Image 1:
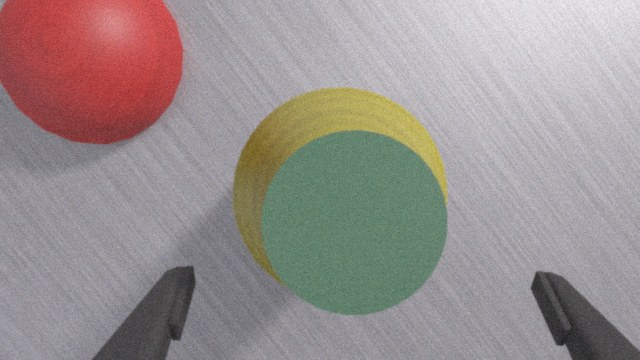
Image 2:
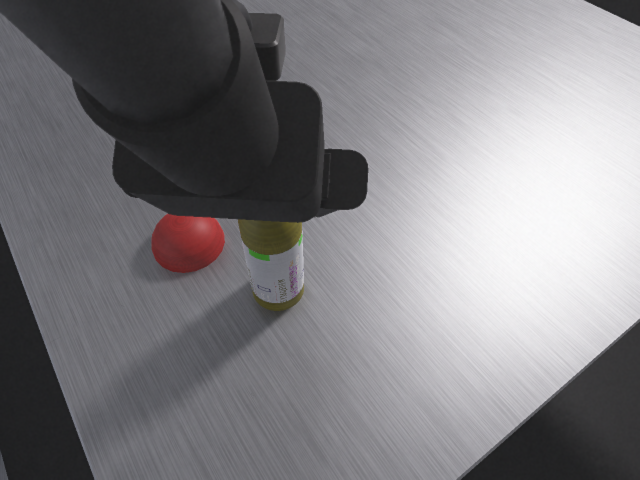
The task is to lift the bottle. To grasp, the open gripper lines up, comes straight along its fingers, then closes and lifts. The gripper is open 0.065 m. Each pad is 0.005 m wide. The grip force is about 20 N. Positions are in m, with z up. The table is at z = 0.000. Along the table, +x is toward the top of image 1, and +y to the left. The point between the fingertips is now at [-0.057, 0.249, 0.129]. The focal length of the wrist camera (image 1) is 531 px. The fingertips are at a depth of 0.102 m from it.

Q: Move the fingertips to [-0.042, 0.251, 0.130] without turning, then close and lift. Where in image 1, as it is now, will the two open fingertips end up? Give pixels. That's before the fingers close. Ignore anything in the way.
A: [177, 193] and [521, 199]

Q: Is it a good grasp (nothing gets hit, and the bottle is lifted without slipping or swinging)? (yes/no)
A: yes

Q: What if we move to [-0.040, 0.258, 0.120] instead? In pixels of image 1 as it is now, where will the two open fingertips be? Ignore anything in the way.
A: [155, 182] and [469, 187]
